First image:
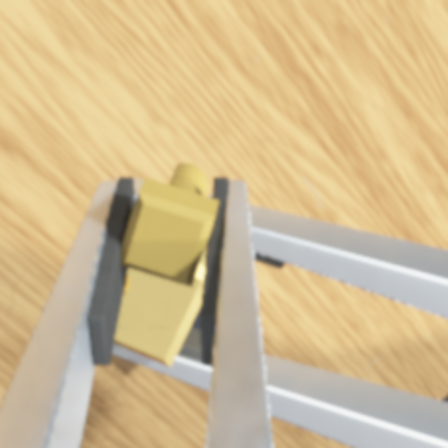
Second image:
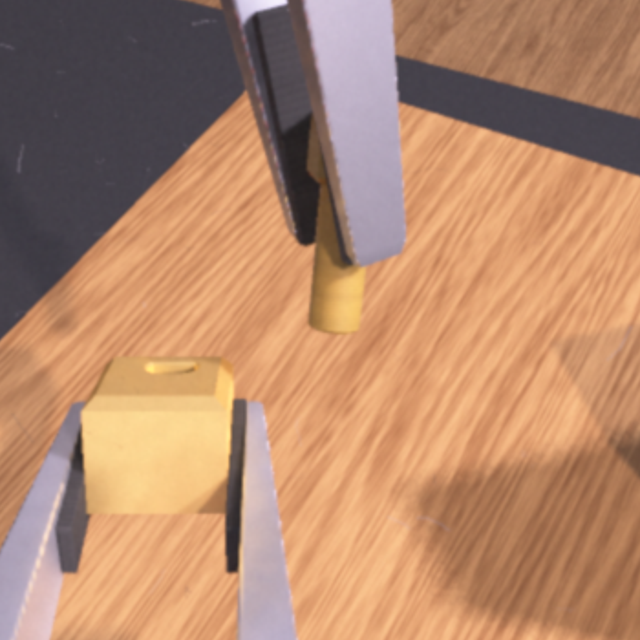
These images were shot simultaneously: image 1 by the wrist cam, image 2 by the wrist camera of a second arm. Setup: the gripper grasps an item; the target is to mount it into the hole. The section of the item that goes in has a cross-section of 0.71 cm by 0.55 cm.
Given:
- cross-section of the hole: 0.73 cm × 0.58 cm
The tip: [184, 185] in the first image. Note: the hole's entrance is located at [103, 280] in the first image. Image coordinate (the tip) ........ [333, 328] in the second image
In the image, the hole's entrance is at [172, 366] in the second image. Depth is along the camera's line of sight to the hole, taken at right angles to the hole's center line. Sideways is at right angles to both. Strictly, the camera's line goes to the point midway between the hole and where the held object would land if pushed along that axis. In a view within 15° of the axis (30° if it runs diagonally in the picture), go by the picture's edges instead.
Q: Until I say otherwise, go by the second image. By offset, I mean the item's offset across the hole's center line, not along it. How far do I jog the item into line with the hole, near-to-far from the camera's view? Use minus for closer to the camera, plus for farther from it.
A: +5.7 mm
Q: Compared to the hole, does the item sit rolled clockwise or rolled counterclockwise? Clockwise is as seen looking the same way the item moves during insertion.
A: Counterclockwise
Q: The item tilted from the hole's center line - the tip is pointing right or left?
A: Left
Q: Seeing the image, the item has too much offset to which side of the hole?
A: The right
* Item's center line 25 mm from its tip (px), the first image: [167, 234]
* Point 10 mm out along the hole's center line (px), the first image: [92, 306]
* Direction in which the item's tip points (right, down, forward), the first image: [0.01, -0.26, 0.97]
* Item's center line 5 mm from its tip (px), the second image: [336, 292]
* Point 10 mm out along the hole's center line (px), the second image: [170, 297]
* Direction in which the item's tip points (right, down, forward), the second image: [-0.08, 0.95, 0.31]
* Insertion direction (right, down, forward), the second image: [0.00, 0.95, 0.32]
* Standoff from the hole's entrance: 6.8 mm
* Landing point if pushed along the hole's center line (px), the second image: [332, 376]
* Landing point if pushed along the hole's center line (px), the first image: [189, 171]
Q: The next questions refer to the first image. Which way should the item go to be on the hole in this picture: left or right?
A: left
